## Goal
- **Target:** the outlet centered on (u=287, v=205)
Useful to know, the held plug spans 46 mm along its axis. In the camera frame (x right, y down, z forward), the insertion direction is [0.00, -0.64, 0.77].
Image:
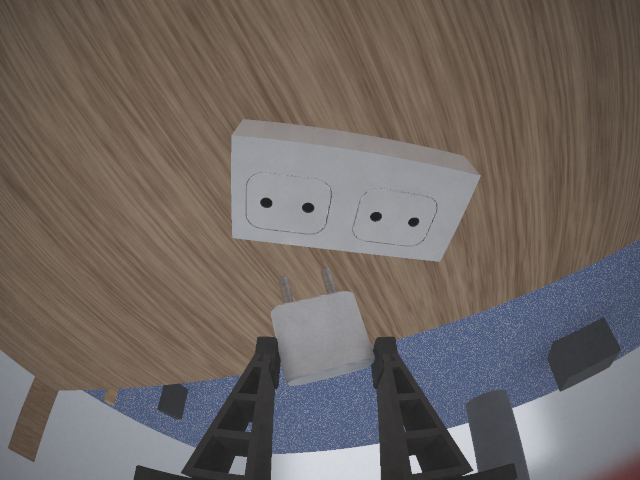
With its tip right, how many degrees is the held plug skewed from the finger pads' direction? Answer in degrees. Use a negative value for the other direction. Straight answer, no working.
-15

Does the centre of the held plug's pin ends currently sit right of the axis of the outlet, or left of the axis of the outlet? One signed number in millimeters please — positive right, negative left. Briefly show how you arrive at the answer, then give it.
Tip at (303, 274), outlet at (287, 205)
Gap along the axis ≈ 21.1 mm
Pushed straight in, it lands at (305, 243)
Its miss has a component of 22.1 px right
Scale that way ≈ 2.13 px/mm
Offset = 22.1 / 2.13 = 10.4 mm
Final answer: 10.4

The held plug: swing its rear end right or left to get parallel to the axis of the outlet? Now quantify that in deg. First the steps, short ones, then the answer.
Tip at (303, 274)
30 mm back along its center line: (321, 337)
If it were straight, that would be at (300, 330)
The difference has a component of 22.1 px right
At about 2.58 px/mm, that's 22.1 / 2.58 = 8.6 mm
Its rear end leans asin(8.6 / 30) = 17° that way, so its tip points left
Final answer: left, 17 deg

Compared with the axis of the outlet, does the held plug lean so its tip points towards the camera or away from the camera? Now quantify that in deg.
towards, 14 deg

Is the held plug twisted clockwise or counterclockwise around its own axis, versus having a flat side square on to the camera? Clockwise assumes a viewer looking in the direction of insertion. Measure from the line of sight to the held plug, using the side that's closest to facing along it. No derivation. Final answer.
clockwise

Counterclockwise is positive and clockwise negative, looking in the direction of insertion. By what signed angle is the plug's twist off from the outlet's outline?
+8°

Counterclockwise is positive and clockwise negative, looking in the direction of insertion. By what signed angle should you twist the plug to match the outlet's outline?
-8°

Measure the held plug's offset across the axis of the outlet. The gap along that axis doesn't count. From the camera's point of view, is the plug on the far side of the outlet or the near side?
The far side

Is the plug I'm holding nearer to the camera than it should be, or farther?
It's farther than it should be.

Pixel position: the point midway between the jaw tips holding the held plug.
(326, 349)

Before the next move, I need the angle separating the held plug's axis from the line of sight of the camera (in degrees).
62 deg

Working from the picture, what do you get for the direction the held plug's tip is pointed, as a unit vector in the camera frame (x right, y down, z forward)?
[-0.25, -0.80, 0.55]

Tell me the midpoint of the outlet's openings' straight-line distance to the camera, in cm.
14.2 cm
